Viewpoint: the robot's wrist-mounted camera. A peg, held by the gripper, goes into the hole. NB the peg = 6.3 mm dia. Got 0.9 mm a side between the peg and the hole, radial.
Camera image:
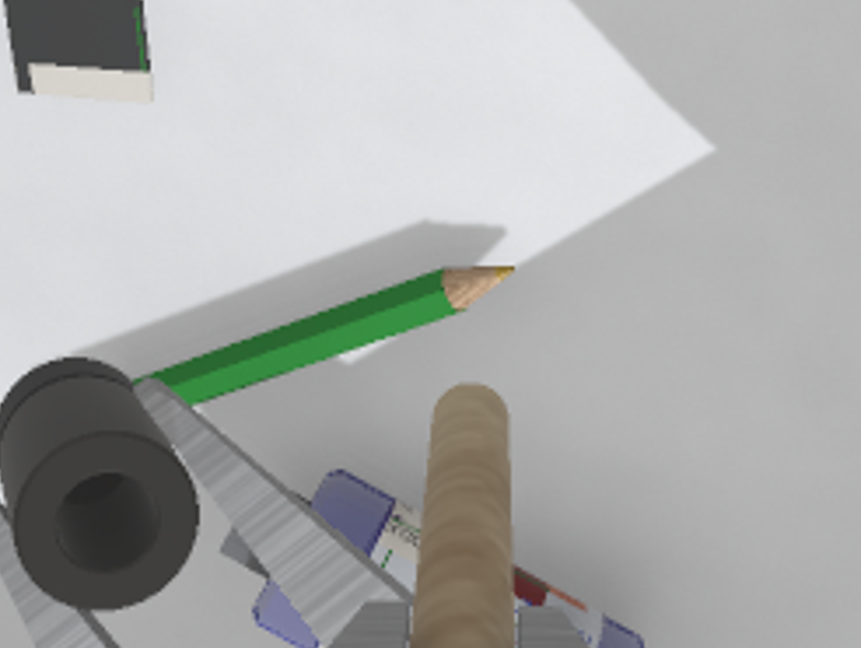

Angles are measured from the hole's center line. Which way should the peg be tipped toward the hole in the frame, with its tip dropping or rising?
dropping
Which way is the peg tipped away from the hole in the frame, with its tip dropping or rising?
rising
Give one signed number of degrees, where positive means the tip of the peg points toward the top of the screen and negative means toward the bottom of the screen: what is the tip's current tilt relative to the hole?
4.1
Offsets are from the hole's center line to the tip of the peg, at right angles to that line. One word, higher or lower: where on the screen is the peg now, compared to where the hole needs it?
higher
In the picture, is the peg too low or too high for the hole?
It's too high in the picture.
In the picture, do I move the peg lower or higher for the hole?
Move it lower in the picture.
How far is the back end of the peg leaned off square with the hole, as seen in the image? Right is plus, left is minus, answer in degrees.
-17.1°
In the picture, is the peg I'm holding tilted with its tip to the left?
No
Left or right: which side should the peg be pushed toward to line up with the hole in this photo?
left
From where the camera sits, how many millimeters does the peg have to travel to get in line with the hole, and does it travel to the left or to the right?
29.0 mm, to the left
